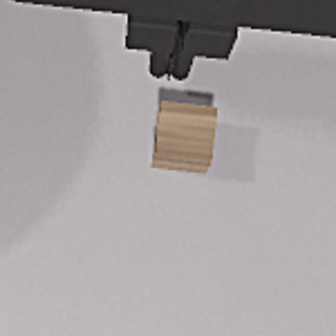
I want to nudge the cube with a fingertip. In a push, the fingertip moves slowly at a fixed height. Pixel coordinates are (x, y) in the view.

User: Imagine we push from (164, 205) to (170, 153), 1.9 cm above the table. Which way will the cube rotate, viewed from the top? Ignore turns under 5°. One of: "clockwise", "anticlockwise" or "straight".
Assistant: clockwise
